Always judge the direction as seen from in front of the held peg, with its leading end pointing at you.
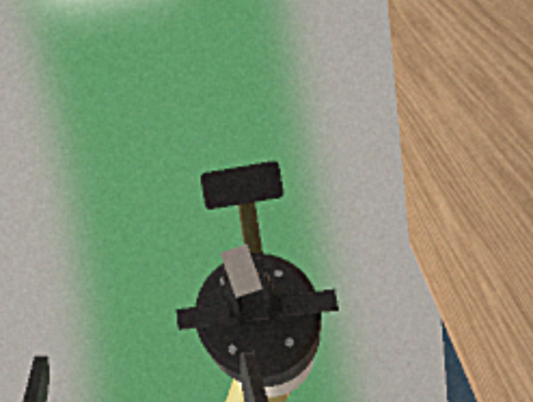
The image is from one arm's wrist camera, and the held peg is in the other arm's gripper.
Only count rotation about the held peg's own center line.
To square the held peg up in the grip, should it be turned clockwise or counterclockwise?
Clockwise

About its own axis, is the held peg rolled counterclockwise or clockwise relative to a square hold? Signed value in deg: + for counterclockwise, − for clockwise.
11
